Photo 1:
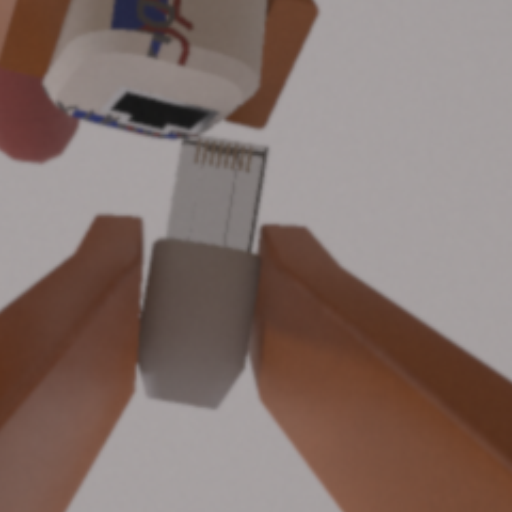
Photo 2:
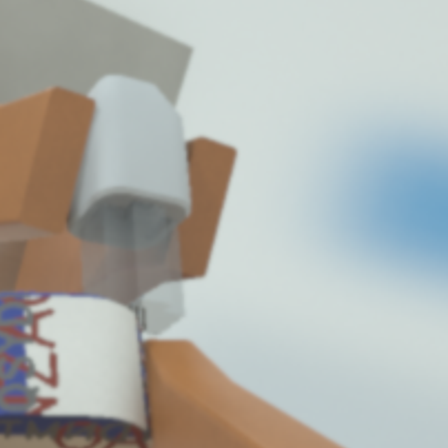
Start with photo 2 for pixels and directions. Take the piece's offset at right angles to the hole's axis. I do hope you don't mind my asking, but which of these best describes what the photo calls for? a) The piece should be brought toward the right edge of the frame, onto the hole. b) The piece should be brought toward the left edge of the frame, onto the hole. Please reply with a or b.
b

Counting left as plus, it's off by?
-9.9 mm

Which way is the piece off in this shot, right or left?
It's off to the right.

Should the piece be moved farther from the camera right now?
No

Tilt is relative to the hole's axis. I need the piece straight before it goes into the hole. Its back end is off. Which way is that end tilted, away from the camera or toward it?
Toward the camera.
